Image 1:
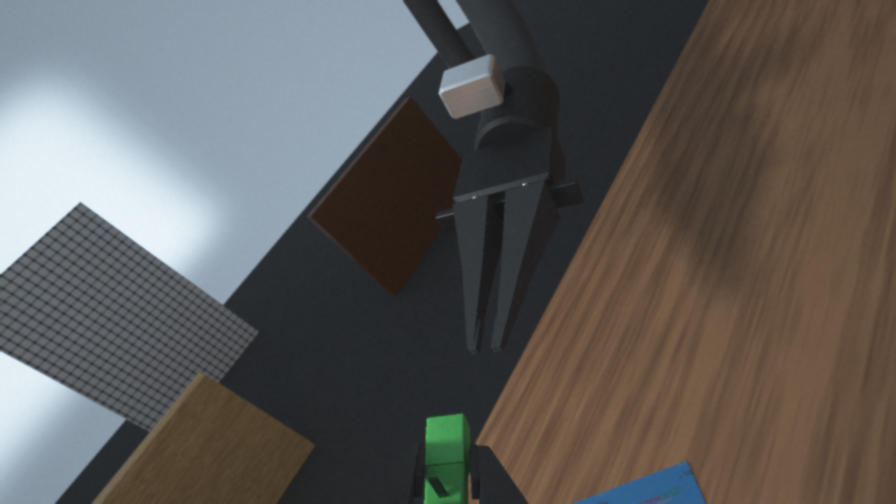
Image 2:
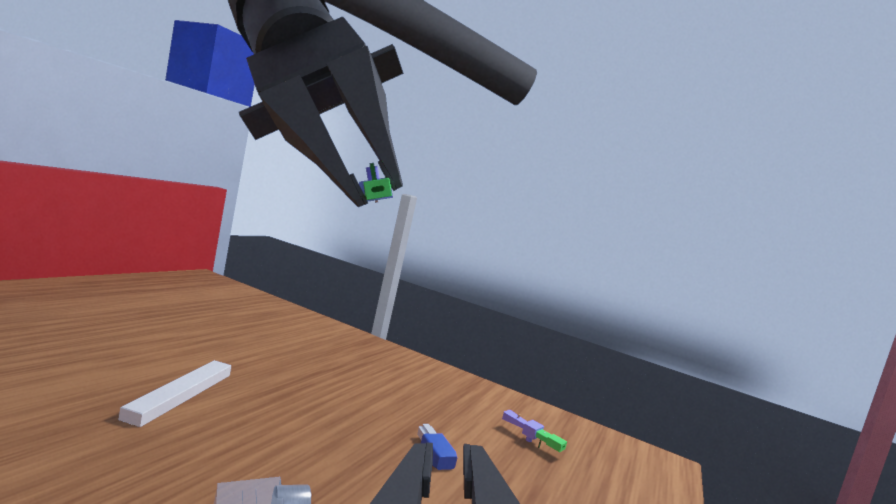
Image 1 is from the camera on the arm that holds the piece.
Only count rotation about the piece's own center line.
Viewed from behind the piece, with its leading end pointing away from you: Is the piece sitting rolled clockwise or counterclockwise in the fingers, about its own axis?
Counterclockwise

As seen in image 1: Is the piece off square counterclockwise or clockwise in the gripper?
Counterclockwise

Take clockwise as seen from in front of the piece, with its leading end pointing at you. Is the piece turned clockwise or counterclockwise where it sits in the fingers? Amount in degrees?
16° clockwise

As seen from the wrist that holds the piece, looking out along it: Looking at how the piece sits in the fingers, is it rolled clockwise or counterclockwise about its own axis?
Counterclockwise
